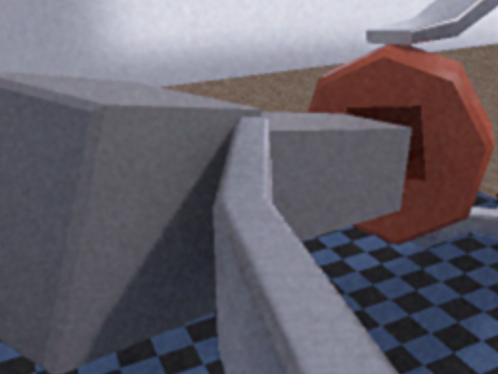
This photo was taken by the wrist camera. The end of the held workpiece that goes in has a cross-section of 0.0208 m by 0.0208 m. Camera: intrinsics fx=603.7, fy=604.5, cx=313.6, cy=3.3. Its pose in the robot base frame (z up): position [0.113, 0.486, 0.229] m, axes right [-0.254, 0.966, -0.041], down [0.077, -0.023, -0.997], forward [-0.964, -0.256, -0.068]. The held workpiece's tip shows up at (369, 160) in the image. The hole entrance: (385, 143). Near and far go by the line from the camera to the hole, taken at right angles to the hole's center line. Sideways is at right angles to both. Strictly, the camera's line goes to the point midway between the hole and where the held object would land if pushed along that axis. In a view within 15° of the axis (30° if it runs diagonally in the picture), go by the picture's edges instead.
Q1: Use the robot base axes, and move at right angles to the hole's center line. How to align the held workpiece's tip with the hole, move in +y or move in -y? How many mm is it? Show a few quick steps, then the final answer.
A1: Move right ≈ 1.7 mm, along [0.02, 0.87, -0.49]
Move away from the camera ≈ -0.5 mm, along [0.03, -0.50, -0.87]
y: 1.7 × 0.87 + -0.5 × -0.5 = 1.7 mm
So: +y, 1.7 mm
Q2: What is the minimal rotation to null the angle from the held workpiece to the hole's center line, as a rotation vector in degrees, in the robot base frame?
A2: [-1, 12, 16]
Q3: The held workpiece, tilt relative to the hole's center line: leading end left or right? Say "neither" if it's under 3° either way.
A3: Right
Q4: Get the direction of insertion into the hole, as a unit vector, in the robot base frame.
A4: [-1.00, 0.00, -0.04]
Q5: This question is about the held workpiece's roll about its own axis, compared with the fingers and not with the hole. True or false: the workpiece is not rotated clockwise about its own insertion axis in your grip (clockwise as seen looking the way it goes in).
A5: False
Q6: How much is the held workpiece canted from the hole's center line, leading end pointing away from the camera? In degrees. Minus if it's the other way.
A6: 3
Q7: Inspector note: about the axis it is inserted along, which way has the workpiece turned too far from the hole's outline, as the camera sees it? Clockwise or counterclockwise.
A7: clockwise
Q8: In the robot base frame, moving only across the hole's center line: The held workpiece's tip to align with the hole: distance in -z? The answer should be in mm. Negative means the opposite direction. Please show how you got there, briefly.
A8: Move right ≈ 1.7 mm, along [0.02, 0.87, -0.49]
Move away from the camera ≈ -0.5 mm, along [0.03, -0.50, -0.87]
z: 1.7 × -0.49 + -0.5 × -0.87 = -0.4 mm
So: 0.4
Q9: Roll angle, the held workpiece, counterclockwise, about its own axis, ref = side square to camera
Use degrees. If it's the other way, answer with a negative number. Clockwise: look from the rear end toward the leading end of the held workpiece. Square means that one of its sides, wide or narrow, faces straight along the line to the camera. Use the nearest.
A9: -18
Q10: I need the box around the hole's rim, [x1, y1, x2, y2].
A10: [346, 105, 426, 181]
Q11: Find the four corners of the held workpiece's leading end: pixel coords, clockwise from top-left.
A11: (341, 113), (411, 128), (400, 210), (330, 190)
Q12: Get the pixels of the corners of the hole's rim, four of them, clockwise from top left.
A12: (346, 107), (420, 105), (426, 181), (352, 180)
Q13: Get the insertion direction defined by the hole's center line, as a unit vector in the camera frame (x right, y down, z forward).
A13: [0.26, -0.04, 0.97]
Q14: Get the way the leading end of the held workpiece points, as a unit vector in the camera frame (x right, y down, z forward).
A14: [0.51, 0.17, 0.84]
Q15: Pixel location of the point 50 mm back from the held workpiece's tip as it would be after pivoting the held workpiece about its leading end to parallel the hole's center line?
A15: (324, 237)
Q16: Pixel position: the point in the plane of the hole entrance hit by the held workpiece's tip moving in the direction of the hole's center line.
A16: (379, 142)
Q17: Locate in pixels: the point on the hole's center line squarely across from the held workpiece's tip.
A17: (376, 161)
